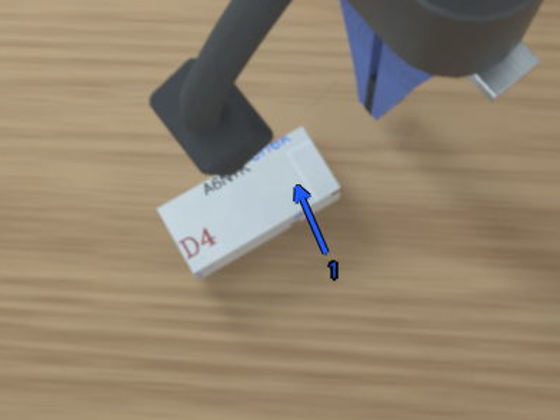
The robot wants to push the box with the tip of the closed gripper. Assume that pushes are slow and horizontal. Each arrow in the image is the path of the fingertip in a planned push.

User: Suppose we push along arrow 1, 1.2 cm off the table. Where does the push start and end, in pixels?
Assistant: From (325, 251) to (297, 187)

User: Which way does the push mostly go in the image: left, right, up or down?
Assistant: up

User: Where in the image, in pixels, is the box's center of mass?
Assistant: (250, 203)

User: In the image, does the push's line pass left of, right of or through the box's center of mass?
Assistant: Right of it

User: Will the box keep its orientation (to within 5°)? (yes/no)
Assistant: no
